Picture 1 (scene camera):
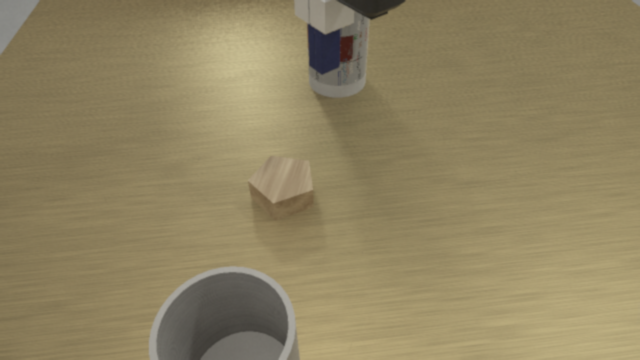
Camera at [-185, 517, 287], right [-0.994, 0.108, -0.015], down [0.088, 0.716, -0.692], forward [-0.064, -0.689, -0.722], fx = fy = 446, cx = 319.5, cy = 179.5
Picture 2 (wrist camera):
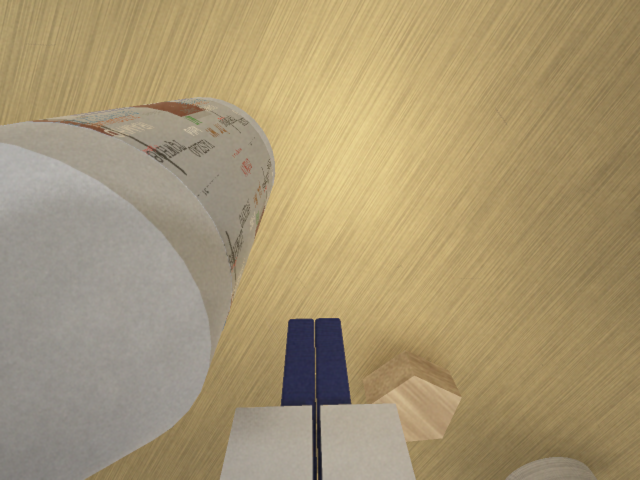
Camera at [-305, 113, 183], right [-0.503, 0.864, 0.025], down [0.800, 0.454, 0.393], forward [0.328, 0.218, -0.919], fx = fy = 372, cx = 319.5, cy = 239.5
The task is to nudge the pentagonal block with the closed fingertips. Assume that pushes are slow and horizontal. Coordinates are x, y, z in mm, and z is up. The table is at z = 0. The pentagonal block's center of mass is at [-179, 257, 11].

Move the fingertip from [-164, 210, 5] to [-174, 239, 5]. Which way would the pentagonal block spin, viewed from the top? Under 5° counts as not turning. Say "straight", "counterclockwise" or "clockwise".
straight

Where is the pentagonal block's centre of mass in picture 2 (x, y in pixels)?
[410, 398]
